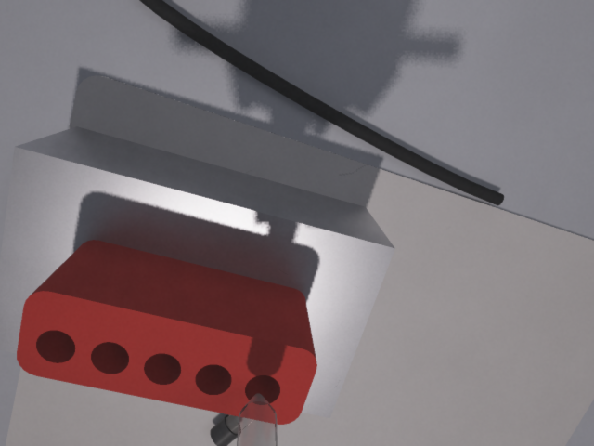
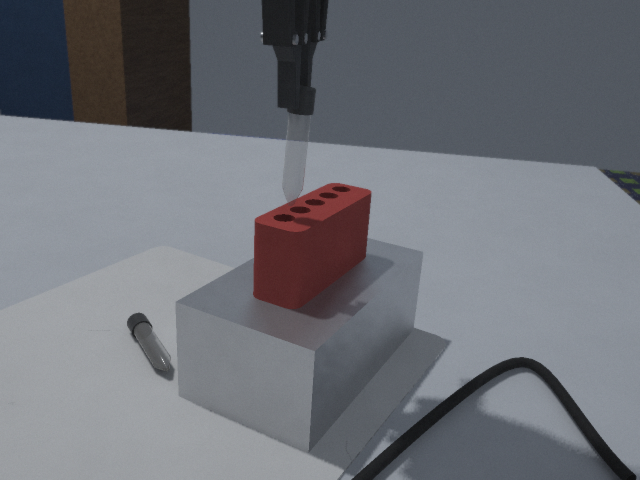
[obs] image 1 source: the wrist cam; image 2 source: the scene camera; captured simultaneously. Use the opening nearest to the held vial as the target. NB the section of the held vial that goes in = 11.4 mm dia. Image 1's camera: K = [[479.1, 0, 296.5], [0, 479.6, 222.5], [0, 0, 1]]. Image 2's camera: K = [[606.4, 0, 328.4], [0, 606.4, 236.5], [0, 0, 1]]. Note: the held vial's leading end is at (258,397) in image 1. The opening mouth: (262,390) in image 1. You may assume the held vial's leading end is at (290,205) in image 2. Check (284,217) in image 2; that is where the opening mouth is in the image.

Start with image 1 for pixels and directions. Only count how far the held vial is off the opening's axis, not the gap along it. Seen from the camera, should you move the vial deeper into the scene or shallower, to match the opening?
Deeper

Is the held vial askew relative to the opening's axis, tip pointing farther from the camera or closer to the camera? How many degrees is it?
3° farther

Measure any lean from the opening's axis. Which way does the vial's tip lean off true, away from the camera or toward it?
Away

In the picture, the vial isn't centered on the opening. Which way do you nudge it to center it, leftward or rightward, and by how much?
Rightward, 1 mm

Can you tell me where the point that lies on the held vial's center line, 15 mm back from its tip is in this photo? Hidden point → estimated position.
(257,428)

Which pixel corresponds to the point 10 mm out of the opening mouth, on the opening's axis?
(262,410)

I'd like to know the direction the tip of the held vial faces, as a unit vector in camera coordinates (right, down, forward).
[-0.07, -0.25, 0.97]

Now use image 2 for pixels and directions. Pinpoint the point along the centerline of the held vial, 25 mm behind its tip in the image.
(295,160)

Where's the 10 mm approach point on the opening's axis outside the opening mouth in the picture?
(284,200)

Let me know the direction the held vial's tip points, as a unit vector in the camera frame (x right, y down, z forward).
[-0.12, 0.92, 0.38]

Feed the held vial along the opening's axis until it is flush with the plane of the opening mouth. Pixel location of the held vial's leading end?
(290,217)

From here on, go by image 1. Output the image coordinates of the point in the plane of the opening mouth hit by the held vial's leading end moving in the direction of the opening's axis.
(258,383)

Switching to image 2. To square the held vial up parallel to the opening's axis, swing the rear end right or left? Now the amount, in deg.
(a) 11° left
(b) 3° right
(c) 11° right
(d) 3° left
d

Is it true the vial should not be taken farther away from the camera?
Yes

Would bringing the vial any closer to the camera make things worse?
No
